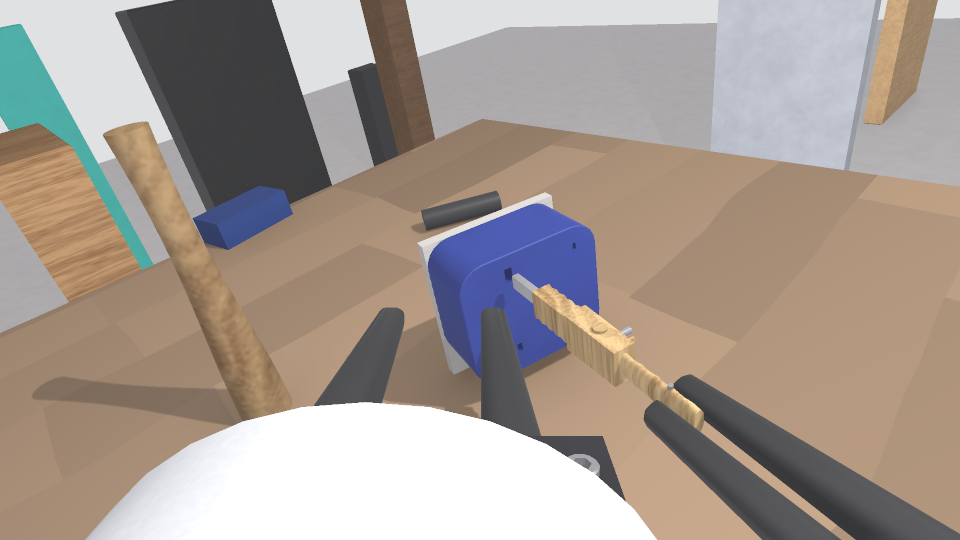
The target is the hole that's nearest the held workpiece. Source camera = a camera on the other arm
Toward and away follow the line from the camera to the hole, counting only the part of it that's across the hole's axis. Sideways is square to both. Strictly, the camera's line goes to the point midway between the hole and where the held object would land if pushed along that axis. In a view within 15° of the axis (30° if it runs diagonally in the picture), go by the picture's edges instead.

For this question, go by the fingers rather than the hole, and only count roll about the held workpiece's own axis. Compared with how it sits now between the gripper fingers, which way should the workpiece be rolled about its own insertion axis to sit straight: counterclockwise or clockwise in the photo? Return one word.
counterclockwise
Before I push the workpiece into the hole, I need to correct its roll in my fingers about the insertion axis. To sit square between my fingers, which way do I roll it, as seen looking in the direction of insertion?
Counterclockwise
